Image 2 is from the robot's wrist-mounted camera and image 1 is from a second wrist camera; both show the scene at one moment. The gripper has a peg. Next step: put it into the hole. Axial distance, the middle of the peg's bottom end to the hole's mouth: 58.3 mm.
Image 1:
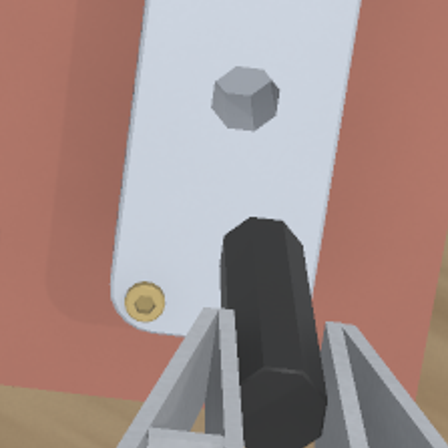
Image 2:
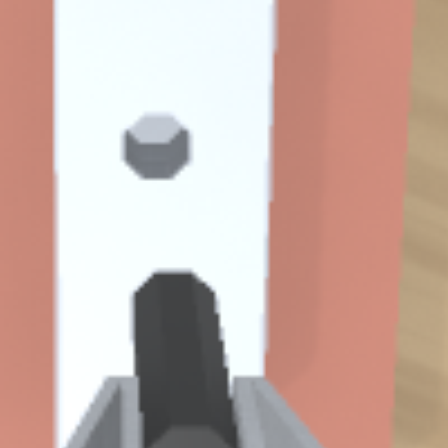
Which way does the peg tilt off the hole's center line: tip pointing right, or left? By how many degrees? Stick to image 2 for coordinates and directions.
0°

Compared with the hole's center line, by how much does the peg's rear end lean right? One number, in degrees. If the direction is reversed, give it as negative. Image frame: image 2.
0

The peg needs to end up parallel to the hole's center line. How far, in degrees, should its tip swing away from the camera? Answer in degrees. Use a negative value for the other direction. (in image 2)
0

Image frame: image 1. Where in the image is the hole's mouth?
(245, 98)

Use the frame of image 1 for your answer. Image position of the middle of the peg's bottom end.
(261, 254)

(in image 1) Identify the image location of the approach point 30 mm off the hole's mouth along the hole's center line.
(252, 169)

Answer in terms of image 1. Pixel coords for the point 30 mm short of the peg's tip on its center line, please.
(273, 374)

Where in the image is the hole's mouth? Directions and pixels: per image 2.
(157, 147)

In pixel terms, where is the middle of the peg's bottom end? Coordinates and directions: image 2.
(173, 308)

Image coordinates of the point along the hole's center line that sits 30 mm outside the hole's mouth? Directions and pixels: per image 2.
(164, 220)

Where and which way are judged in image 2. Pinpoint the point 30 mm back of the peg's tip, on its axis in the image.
(186, 430)

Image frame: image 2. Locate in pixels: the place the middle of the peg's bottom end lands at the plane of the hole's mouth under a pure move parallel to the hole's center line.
(157, 147)

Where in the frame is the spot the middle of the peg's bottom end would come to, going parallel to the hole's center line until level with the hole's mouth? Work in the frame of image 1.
(245, 98)
